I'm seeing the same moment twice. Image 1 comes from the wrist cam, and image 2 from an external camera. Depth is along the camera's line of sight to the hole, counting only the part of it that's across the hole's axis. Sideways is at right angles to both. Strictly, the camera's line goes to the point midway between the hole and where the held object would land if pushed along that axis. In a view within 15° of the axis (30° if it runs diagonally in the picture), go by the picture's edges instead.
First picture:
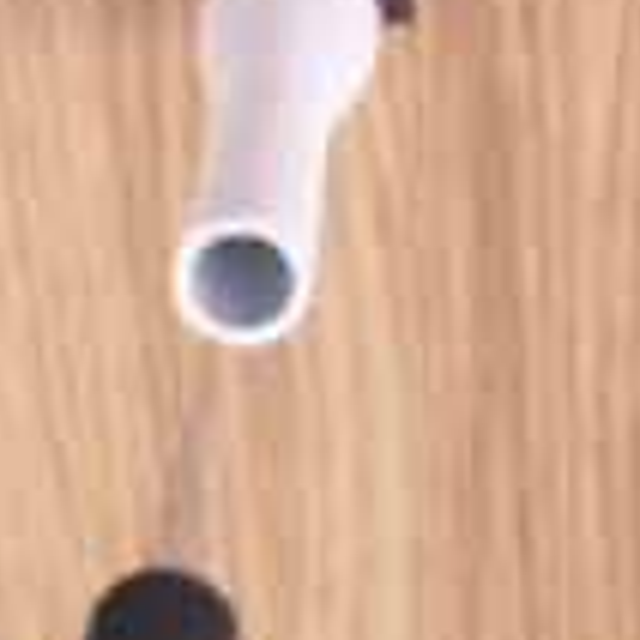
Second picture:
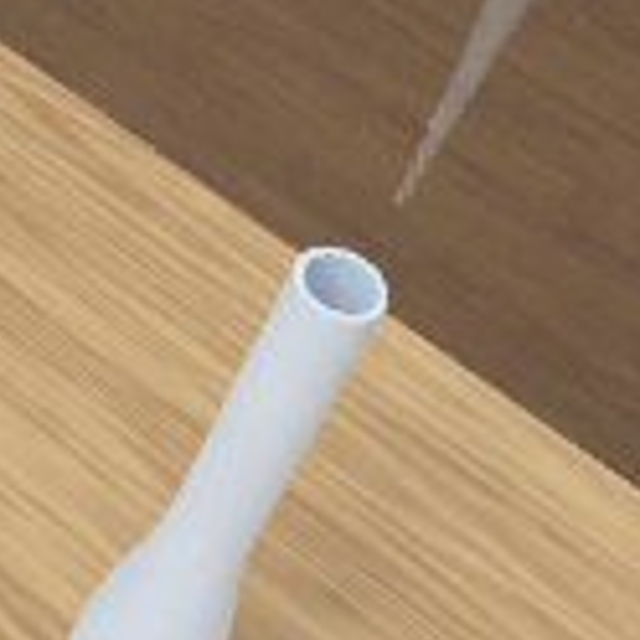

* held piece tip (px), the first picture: (218, 337)
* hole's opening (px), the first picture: (241, 282)
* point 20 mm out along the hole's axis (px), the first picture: (227, 360)
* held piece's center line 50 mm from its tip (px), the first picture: (170, 595)
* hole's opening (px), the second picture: (340, 284)
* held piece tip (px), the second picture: (399, 201)
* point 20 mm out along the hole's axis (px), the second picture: (393, 185)
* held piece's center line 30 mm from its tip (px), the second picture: (487, 38)
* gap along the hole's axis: 17.7 mm
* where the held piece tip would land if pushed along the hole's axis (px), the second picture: (352, 288)
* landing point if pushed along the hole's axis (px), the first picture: (231, 269)
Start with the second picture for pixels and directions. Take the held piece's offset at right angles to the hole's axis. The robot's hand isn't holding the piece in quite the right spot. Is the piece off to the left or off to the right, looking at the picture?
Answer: It's off to the right.
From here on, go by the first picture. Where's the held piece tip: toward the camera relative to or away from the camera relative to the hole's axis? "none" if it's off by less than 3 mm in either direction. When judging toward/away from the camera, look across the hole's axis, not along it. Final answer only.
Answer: none
